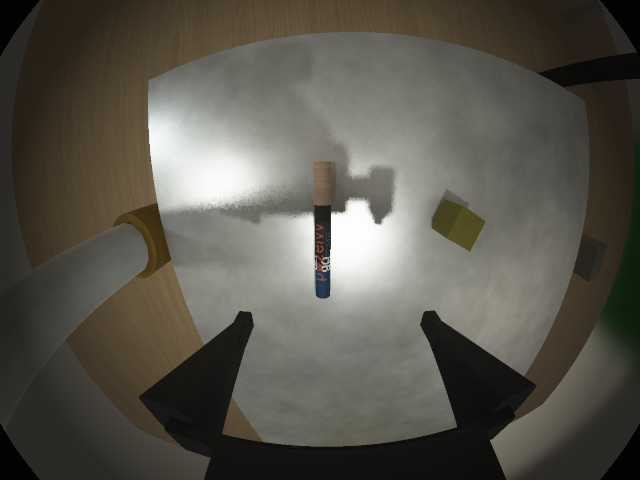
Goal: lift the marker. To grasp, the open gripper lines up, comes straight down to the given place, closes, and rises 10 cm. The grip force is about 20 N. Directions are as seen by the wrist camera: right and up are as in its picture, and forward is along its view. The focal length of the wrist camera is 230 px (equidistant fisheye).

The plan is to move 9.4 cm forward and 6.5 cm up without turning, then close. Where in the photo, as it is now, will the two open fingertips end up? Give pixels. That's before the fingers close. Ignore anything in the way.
(278, 223) and (384, 224)

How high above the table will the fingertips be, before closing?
0.7 cm

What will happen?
It's held firmly, and lifts cleanly.

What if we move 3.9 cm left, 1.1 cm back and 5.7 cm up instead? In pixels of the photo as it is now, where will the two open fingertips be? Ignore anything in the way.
(185, 226) and (368, 226)

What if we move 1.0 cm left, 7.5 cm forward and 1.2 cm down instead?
(265, 304) and (377, 305)
